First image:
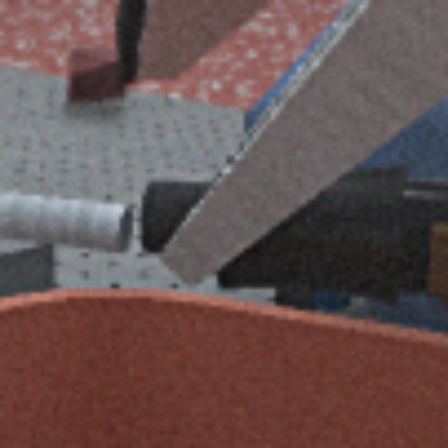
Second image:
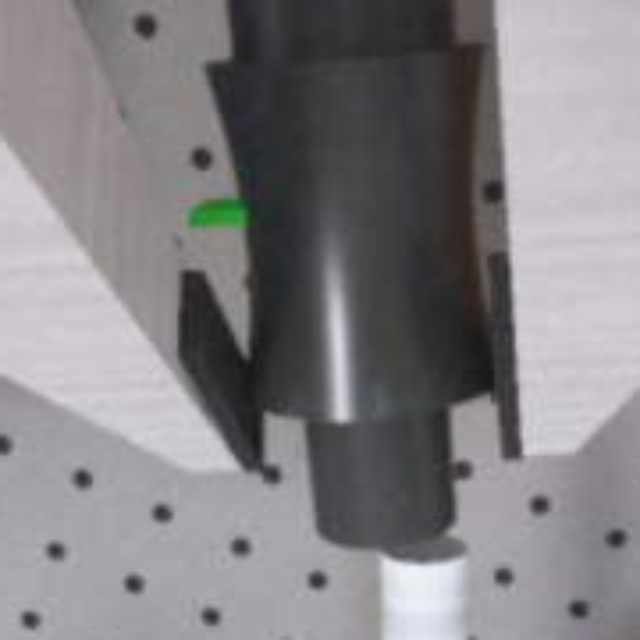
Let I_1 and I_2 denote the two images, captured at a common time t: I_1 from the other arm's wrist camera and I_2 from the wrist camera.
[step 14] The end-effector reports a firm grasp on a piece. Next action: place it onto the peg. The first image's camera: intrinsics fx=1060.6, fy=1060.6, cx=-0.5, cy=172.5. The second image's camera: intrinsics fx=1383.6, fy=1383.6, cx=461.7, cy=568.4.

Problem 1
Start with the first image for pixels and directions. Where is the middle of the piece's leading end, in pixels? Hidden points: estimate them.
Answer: (148, 216)

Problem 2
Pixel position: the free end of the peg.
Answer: (125, 230)

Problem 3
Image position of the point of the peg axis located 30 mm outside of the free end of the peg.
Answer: (339, 255)

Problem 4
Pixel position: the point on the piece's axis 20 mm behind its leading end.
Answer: (288, 227)

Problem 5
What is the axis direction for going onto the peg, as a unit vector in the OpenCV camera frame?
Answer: [-0.91, -0.09, 0.41]

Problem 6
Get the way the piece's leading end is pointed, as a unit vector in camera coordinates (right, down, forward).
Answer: [-0.93, -0.06, 0.36]

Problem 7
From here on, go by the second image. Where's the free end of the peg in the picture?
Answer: (424, 548)

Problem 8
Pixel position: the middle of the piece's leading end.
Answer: (386, 524)

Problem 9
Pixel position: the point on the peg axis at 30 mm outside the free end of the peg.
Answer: (419, 161)

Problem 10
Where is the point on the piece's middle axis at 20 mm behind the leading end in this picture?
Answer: (364, 270)

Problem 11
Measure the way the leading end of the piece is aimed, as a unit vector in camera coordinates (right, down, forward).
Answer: [0.06, 0.92, 0.38]

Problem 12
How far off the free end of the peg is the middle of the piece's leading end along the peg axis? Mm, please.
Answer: 2.5 mm

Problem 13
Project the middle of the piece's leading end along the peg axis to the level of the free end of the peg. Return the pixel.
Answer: (387, 554)

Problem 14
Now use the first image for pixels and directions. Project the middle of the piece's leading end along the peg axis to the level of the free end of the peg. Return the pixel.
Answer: (131, 214)

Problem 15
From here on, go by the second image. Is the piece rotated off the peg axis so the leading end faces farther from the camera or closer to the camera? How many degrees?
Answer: 0.9° farther

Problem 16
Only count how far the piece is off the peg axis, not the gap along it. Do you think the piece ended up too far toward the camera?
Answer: Yes

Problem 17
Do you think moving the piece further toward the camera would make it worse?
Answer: Yes
